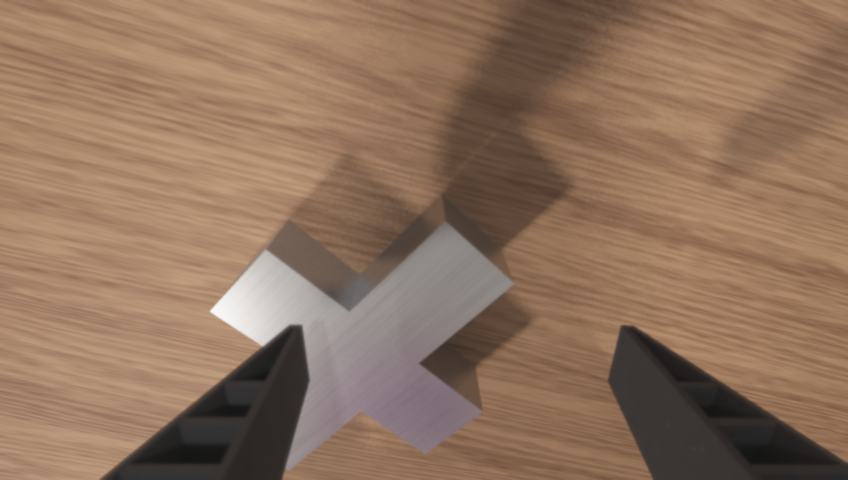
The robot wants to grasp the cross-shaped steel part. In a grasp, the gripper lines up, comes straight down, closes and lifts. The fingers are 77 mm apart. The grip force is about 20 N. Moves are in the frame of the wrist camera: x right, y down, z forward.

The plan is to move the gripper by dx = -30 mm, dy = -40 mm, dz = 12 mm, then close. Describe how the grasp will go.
It slips out as the fingers close.
